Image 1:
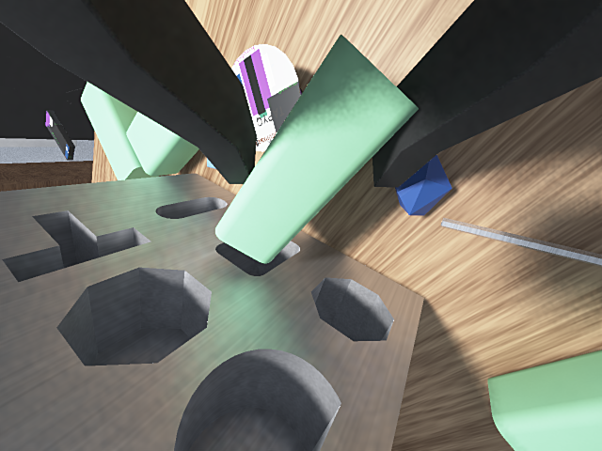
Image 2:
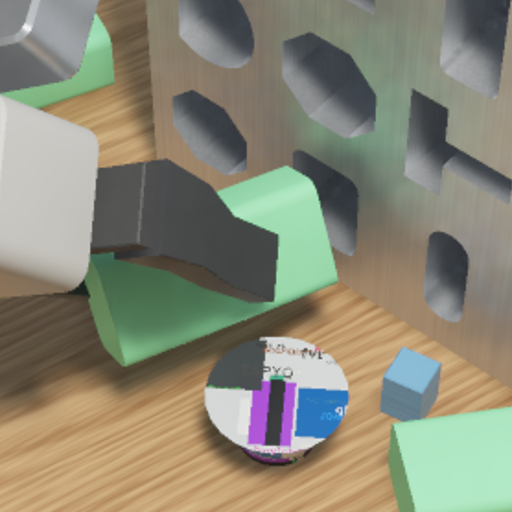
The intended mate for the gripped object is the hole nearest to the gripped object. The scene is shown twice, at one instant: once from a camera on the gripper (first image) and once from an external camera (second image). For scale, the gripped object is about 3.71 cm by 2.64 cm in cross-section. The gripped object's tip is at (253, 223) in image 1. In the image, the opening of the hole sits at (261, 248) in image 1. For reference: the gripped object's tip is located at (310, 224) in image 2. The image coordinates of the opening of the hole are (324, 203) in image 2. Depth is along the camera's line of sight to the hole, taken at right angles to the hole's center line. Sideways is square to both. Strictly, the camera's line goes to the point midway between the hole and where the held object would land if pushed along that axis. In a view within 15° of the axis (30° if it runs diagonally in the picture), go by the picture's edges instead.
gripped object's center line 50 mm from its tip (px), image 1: (322, 135)
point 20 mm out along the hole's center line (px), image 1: (269, 211)
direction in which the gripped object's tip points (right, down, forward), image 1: [-0.58, 0.61, 0.55]
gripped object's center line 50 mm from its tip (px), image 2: (170, 278)
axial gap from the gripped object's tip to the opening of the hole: 12.7 mm
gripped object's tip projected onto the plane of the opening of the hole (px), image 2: (335, 202)
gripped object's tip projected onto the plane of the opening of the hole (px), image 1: (249, 246)
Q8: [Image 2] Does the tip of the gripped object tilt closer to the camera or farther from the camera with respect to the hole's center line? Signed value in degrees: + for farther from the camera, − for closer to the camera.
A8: -12
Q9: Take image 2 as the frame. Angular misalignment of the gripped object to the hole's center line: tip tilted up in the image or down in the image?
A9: down
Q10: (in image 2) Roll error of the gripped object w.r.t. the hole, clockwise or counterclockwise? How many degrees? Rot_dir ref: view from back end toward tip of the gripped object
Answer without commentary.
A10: counterclockwise, 31 degrees
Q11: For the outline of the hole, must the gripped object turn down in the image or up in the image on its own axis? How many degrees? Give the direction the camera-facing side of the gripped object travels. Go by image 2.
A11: down, 31 degrees
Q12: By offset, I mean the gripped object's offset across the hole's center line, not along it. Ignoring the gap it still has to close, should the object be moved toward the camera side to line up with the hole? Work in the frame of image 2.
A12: No
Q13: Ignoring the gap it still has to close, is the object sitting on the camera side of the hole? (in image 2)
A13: Yes
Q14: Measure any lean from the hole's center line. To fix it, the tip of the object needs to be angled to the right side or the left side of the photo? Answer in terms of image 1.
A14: It needs to be angled to the right side.
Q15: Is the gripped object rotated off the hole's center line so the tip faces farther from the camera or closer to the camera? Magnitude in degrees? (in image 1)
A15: farther, 14 degrees
